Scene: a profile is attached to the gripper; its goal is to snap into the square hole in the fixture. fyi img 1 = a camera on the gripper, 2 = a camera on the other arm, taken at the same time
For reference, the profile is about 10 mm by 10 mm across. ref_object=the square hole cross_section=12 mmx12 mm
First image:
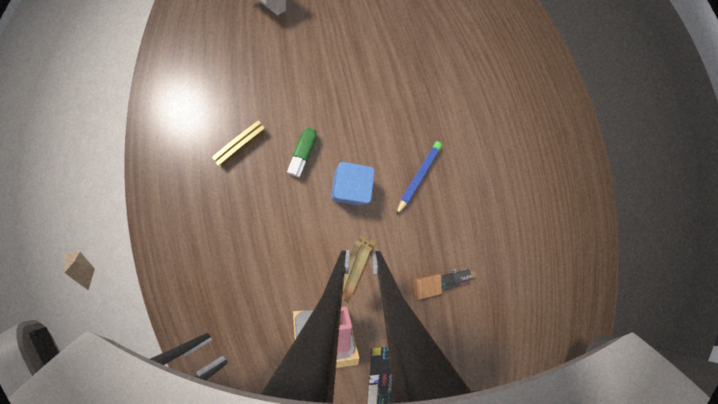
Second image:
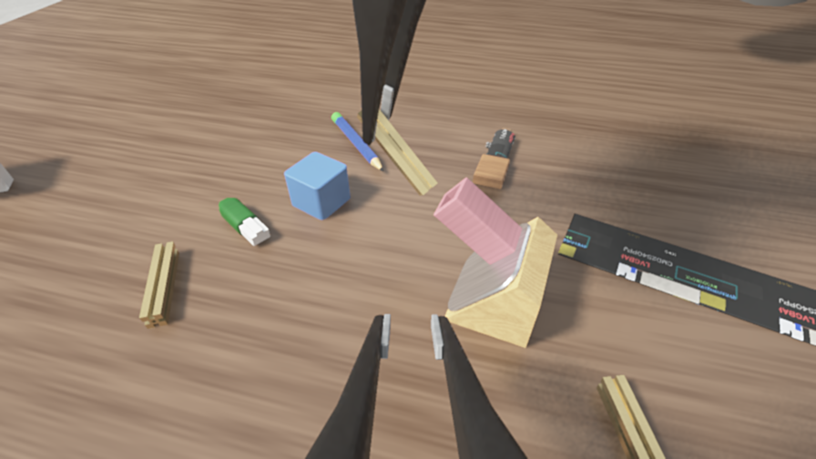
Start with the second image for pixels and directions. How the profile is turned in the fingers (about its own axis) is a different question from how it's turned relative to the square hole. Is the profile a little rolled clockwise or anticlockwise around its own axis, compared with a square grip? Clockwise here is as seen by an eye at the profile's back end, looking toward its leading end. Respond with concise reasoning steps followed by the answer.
Across its leading end, its midline runs from (421, 195) to (435, 183)
Square in the fingers, that would run from (422, 194) to (433, 184)
So it's rolled about 27° clockwise
Answer: Clockwise
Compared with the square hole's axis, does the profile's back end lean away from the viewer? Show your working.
If it were straight, the profile would be seen about 80° from end-on
It's seen about 85° from end-on
Its back end leans 85 - 80 = 5° away from the viewer, so its leading end points toward the viewer
Answer: Yes
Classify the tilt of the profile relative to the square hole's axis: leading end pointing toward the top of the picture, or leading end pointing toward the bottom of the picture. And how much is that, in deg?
10° down
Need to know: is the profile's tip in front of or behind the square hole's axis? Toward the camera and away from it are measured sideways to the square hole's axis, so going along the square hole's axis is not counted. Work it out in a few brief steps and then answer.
The second image: leading end at (428, 189), square hole at (449, 196)
The first image: leading end at (345, 295), square hole at (336, 318)
Let g be the gap along the axis, d the offset away from the second image's camera, and s the offset downward in the second image
s ≈ 4.8 mm
In the second image it looks 10.8 mm out along the axis: 0.98 g + 0.21 d = 10.8
In the first image it looks 5.8 mm across the axis (right is positive): 0.62 d - 0.78 s = 5.8
Solving: g = 7.7 mm, d = 15.4 mm
Answer: Behind
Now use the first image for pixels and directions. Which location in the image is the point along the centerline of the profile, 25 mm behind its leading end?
(353, 273)
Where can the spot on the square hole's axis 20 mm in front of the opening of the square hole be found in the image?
(337, 301)
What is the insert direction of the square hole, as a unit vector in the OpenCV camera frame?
[-0.07, 0.85, 0.51]
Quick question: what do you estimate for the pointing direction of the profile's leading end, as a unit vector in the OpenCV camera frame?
[-0.25, 0.81, 0.53]
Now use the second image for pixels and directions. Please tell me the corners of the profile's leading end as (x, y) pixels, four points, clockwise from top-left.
(419, 195), (433, 184), (437, 183), (423, 195)
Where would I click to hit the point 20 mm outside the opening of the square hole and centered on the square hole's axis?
(420, 169)
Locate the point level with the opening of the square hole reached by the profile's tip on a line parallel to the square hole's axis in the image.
(439, 199)
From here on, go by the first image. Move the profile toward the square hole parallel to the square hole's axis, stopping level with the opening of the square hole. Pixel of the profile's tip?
(345, 301)
